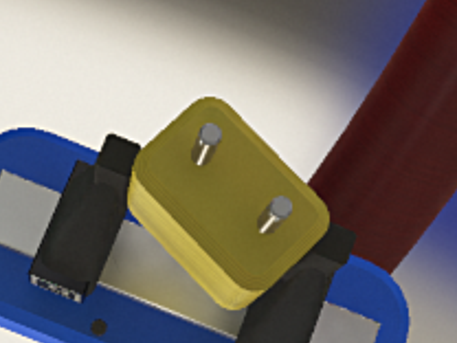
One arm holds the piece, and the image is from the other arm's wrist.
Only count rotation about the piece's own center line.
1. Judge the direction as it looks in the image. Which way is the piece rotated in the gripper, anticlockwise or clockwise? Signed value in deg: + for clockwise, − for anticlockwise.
25
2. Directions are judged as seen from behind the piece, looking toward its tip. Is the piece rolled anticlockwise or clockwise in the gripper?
anticlockwise
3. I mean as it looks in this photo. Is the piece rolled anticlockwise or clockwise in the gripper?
clockwise
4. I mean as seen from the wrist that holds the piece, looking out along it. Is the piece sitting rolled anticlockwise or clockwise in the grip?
anticlockwise
